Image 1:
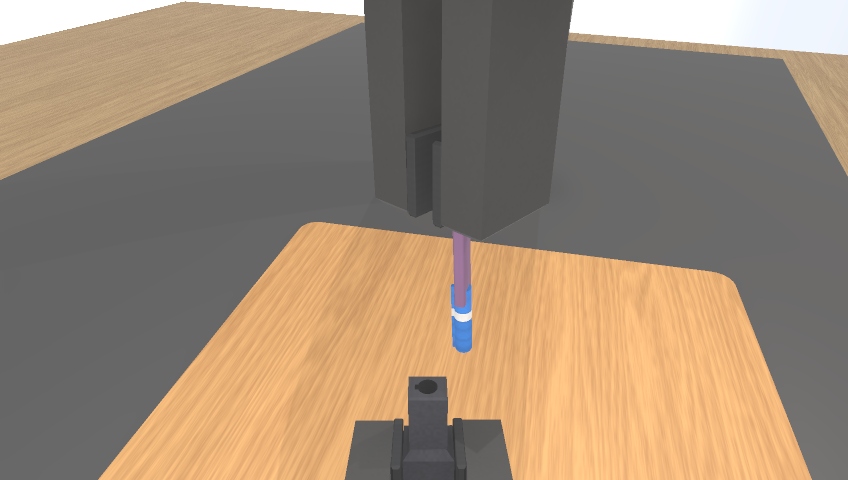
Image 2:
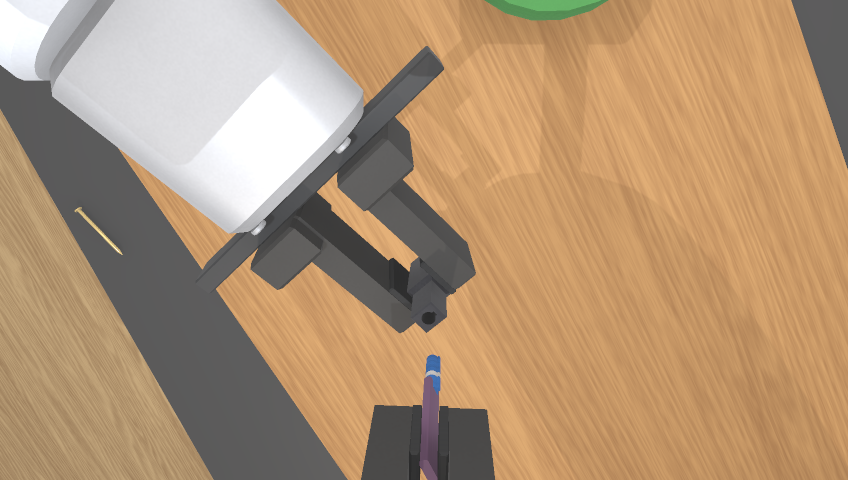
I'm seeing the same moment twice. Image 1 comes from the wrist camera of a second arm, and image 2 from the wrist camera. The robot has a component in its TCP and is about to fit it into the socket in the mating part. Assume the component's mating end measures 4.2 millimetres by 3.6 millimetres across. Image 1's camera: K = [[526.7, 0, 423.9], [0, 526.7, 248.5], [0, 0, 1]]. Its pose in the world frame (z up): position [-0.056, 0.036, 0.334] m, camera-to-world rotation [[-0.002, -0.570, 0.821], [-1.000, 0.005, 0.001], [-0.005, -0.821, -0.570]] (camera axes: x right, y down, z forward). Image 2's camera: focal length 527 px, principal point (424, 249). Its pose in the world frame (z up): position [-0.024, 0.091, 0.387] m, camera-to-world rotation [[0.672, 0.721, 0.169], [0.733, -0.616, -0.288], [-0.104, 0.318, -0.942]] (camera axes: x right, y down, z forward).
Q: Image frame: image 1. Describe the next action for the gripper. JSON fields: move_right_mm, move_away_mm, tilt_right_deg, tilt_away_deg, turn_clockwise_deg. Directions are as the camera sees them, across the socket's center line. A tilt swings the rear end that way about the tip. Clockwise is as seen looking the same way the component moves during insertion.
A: {"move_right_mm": -7.5, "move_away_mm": -10.9, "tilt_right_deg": 2, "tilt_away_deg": 3, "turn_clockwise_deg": -18}
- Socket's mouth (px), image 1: (427, 386)
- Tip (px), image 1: (463, 347)
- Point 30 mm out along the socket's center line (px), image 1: (426, 260)
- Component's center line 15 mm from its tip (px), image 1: (462, 292)
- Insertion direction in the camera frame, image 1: [0.01, 0.87, 0.49]
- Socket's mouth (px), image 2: (428, 318)
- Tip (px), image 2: (432, 359)
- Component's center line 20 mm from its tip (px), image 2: (431, 399)
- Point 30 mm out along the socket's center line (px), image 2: (425, 382)
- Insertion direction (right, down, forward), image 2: [0.03, -0.38, 0.92]
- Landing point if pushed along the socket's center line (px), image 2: (432, 356)
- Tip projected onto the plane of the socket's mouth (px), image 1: (463, 352)
